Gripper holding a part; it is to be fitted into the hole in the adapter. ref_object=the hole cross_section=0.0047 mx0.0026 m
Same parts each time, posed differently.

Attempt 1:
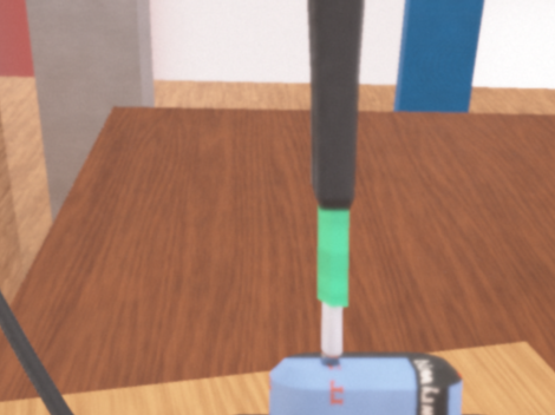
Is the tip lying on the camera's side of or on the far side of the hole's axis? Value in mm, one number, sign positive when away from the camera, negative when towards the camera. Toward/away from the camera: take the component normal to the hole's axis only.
-0.2
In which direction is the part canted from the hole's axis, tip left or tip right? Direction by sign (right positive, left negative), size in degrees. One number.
0
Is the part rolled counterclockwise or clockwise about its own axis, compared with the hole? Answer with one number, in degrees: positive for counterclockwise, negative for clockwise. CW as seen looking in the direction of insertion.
12
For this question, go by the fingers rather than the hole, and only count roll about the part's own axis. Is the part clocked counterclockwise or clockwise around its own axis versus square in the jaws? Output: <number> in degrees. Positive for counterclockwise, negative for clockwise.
12
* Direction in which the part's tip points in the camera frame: [0.00, 0.99, 0.17]

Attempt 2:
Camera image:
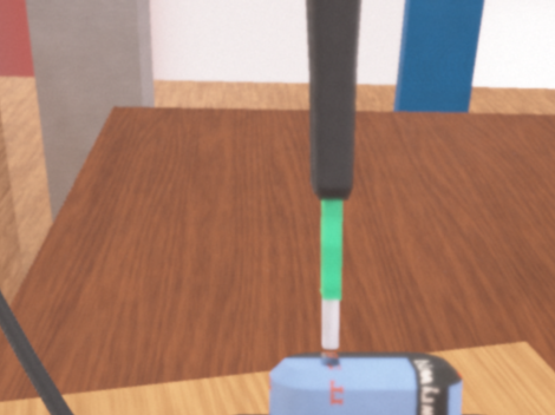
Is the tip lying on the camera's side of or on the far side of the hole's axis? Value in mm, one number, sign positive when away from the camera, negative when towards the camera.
0.0
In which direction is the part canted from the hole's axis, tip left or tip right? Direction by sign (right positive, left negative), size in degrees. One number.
0
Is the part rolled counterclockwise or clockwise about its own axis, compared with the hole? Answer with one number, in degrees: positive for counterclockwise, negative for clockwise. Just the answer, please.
0
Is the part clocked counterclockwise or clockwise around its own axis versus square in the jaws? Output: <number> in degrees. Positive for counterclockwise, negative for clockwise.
0
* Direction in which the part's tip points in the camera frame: [0.00, 0.99, 0.17]

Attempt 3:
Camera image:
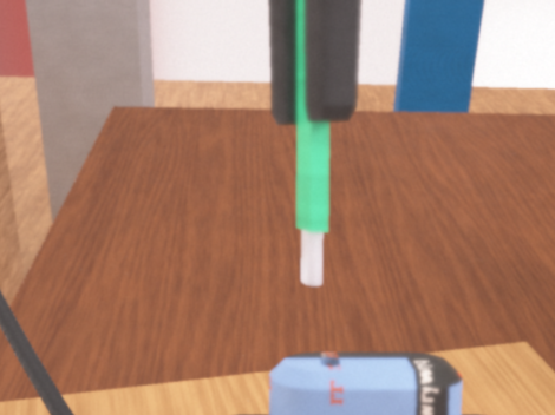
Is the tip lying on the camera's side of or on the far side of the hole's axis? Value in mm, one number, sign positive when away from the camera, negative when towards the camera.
-4.3
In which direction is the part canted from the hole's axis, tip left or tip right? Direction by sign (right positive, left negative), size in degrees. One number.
0
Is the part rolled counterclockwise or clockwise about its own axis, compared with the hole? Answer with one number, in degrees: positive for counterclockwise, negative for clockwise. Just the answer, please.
14
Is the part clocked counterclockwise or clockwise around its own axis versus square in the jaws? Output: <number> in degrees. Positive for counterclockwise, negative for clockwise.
-4
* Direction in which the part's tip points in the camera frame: [0.00, 0.99, 0.17]

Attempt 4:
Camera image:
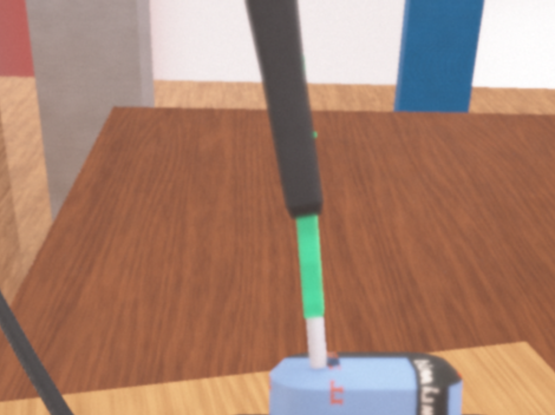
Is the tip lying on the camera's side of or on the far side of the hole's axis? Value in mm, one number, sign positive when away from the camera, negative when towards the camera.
-3.5
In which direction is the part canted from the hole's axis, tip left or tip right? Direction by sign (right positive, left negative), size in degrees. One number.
5
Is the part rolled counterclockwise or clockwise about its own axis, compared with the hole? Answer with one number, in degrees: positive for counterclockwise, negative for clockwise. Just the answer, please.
-4
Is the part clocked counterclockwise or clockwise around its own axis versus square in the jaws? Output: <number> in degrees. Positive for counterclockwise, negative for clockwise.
-4
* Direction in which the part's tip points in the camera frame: [0.08, 0.99, 0.14]

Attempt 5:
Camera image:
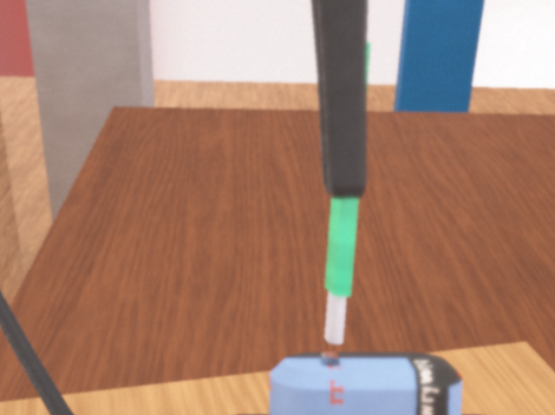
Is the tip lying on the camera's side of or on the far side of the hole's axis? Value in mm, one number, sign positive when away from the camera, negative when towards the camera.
2.4
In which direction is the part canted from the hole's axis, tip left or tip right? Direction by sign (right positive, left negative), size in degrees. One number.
-4
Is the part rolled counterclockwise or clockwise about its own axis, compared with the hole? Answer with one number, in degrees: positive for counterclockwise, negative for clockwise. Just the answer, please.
7
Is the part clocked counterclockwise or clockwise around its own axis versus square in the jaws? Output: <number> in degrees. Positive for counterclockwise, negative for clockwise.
7
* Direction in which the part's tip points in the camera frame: [-0.06, 0.98, 0.17]
